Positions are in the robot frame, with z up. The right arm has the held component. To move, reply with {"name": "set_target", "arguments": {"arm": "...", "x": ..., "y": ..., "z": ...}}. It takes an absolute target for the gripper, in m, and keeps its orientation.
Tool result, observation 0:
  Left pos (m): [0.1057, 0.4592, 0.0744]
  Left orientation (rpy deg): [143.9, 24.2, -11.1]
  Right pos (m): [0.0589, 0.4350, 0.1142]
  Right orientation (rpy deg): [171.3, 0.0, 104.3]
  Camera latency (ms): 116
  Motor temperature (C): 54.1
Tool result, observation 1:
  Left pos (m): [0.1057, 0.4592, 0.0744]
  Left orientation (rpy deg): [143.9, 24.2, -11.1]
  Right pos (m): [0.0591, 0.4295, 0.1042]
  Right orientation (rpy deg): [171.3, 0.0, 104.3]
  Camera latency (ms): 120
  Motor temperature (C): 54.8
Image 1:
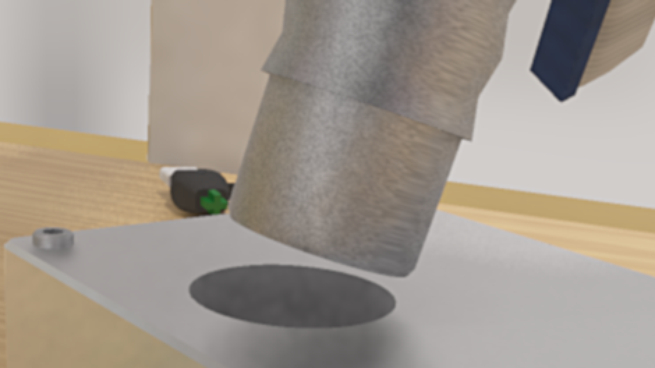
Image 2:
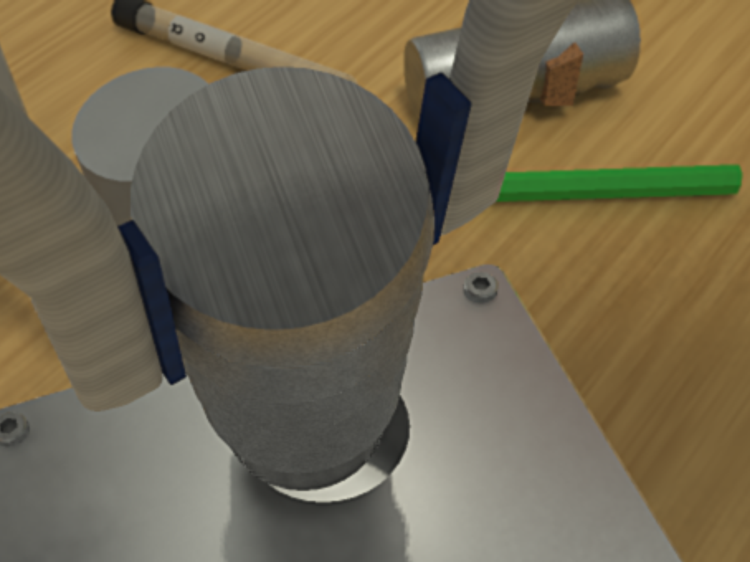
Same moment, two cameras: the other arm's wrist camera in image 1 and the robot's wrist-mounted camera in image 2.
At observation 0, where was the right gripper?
[0.0589, 0.4350, 0.1142]

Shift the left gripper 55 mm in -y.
{"name": "set_target", "arguments": {"arm": "left", "x": 0.1057, "y": 0.4042, "z": 0.0744}}
